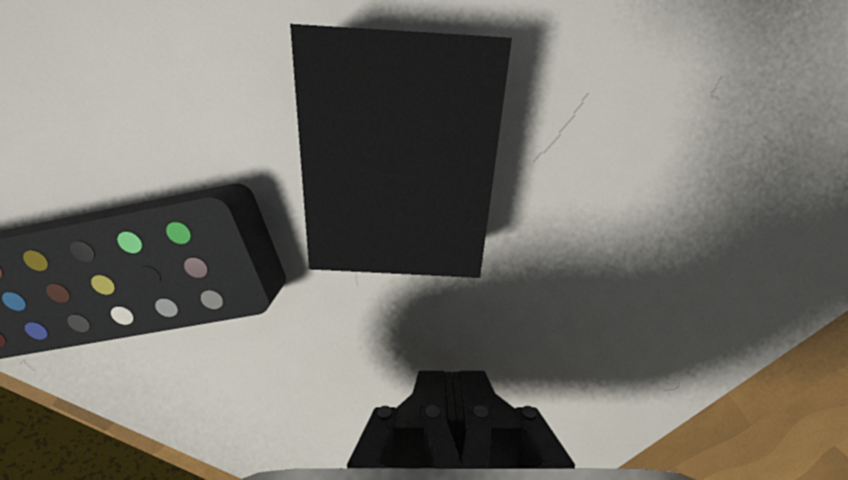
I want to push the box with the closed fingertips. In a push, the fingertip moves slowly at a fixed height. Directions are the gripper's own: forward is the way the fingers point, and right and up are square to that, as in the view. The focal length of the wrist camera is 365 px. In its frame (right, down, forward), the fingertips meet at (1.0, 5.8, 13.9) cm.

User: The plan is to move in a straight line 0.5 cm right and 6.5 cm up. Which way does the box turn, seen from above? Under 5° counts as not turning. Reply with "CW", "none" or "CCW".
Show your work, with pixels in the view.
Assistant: The push goes from (451, 391) to (472, 233).
In the view, it goes mostly up.
The center of mass is at (400, 158).
The push's line passes right of the center of mass.
Pushing up, right of the center of mass, turns it counterclockwise.
Answer: CCW

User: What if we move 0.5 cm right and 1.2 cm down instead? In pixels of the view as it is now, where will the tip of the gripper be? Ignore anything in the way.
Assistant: (464, 415)
